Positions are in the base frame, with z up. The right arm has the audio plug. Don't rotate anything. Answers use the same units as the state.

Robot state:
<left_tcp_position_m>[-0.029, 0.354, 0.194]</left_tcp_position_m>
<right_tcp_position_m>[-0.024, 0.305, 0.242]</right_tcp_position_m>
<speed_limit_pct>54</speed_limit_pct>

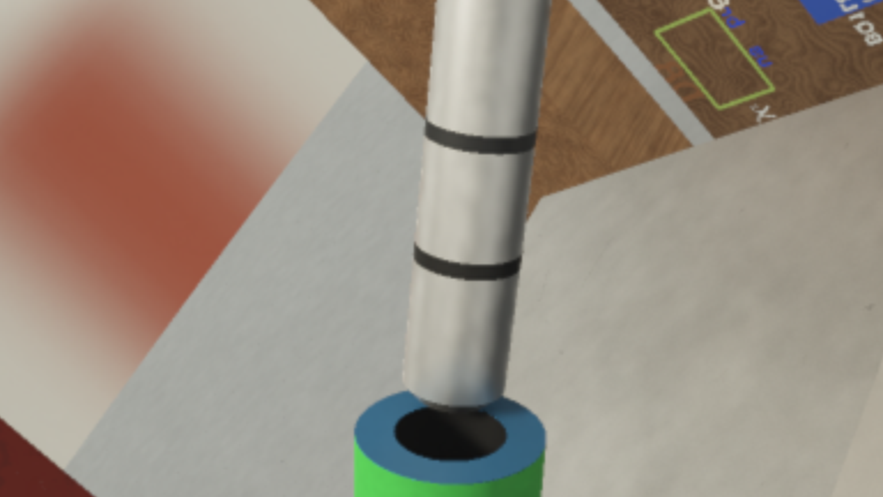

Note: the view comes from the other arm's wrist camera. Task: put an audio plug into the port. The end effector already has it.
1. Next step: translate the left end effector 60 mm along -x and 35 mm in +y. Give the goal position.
[-0.089, 0.389, 0.194]
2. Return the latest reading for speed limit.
54%
